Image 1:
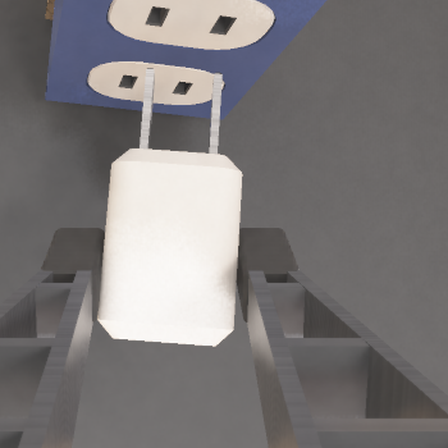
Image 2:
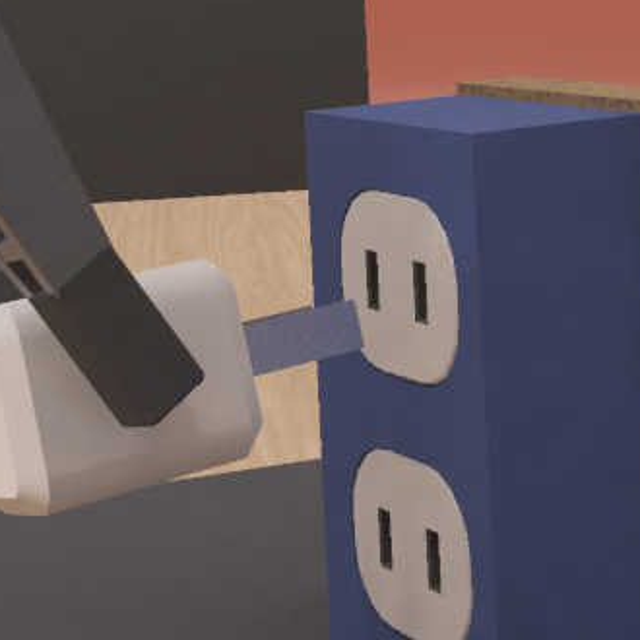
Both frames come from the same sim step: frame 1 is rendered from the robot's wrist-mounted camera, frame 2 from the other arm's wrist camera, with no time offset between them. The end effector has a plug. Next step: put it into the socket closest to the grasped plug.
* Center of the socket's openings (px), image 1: (190, 21)
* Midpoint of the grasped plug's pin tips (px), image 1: (184, 74)
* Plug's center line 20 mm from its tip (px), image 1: (176, 178)
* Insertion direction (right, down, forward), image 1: [0.05, -0.95, 0.30]
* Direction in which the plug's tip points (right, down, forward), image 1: [0.07, -0.97, 0.23]
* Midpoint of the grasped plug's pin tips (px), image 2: (337, 325)
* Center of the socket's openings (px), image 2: (395, 286)
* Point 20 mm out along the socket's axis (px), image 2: (262, 306)
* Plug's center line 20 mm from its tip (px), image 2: (199, 361)
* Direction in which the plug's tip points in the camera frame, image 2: [0.86, -0.13, 0.49]
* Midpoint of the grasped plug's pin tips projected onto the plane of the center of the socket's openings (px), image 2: (397, 316)
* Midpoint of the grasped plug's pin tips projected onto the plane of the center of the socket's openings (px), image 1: (186, 29)
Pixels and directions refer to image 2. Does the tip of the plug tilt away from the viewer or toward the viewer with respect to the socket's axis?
Toward
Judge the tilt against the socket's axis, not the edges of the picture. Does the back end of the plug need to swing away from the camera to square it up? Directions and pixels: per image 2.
No
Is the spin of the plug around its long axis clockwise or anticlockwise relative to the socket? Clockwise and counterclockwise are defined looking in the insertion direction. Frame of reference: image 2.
Anticlockwise
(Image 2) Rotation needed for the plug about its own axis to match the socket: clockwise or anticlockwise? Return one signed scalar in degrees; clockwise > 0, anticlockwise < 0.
+12
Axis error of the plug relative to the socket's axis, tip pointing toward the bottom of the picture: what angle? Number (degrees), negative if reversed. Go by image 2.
-5
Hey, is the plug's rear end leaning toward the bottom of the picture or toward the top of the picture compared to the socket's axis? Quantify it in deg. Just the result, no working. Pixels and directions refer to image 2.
5° down
